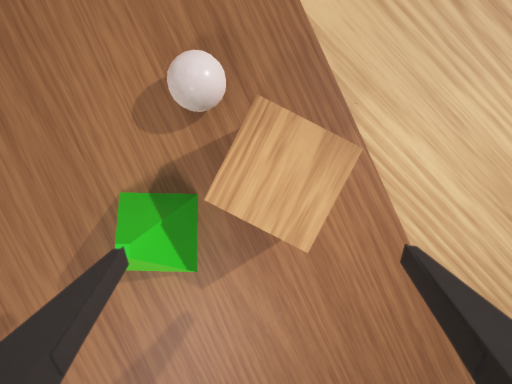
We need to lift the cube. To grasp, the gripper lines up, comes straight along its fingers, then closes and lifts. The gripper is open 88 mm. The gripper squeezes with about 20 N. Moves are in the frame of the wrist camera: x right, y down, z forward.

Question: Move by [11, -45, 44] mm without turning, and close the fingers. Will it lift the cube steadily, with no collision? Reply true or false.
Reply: true
